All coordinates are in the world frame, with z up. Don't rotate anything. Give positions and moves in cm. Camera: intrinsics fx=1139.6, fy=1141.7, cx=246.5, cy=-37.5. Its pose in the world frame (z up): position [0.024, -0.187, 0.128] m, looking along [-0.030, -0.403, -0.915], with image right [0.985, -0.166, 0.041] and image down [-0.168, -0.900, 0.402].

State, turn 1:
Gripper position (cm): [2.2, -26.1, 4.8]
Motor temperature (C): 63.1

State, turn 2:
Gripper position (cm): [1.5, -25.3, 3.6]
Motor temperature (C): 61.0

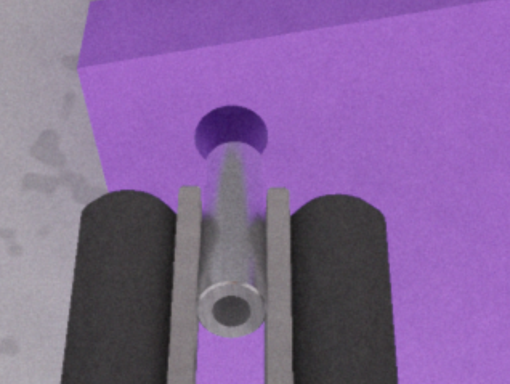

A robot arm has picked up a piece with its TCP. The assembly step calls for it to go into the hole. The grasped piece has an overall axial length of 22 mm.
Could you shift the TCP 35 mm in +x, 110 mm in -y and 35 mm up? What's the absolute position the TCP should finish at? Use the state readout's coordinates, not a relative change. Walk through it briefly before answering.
Now at [1.5, -25.3, 3.6]
Move by [3.5, -11.0, 3.5]
x: 1.5 + 3.5 = 5.0
y: -25.3 - 11.0 = -36.3
z: 3.6 + 3.5 = 7.1
=> [5.0, -36.3, 7.1]
